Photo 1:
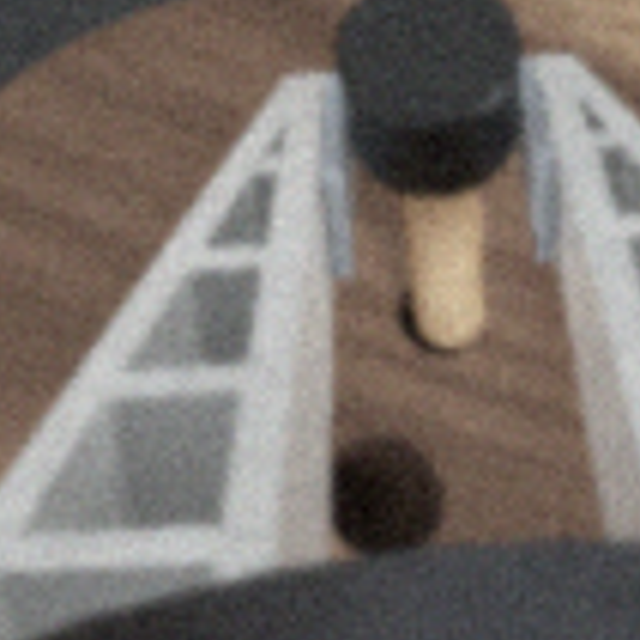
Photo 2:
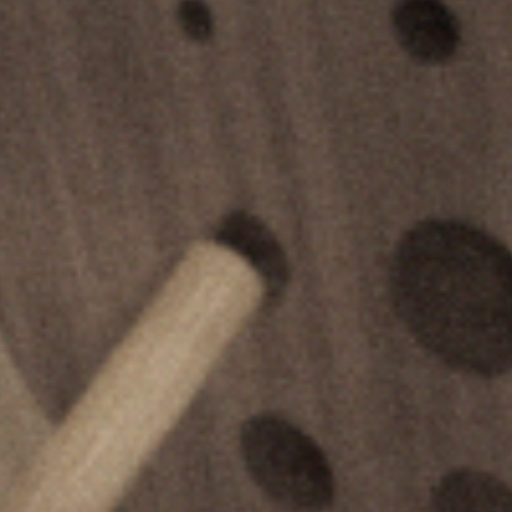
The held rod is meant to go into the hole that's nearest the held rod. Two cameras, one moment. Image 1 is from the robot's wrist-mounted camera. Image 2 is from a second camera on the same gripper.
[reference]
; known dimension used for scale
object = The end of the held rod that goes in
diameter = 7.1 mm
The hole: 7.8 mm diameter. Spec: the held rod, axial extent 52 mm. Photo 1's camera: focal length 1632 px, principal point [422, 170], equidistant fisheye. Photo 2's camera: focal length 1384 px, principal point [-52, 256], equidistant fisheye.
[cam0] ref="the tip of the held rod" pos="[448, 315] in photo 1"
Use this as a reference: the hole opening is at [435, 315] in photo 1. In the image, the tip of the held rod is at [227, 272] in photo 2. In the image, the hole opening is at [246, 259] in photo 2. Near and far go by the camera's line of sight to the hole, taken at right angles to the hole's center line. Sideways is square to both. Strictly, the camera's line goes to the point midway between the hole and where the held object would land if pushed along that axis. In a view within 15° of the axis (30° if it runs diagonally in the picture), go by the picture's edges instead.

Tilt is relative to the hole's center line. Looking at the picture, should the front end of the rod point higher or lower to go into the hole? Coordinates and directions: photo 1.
higher

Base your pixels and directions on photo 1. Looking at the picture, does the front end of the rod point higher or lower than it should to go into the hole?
lower

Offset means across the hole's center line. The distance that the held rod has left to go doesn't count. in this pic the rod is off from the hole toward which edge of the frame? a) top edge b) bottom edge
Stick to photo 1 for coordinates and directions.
b

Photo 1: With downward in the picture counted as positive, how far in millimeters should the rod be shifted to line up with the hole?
-1 mm

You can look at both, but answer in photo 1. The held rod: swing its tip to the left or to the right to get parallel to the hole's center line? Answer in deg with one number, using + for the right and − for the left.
-20.0

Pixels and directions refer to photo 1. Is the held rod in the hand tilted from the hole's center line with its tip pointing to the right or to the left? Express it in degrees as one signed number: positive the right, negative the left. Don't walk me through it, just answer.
20.0
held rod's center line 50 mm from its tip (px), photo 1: [429, 58]
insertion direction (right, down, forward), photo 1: [-0.30, 0.36, 0.88]
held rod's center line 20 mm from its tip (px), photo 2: [87, 464]
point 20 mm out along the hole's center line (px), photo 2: [83, 377]
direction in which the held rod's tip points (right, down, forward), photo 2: [0.60, -0.73, 0.33]
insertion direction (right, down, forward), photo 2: [0.73, -0.44, 0.52]
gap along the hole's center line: 3 mm
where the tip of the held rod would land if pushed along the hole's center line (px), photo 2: [252, 253]
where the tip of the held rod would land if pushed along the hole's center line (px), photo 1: [439, 324]
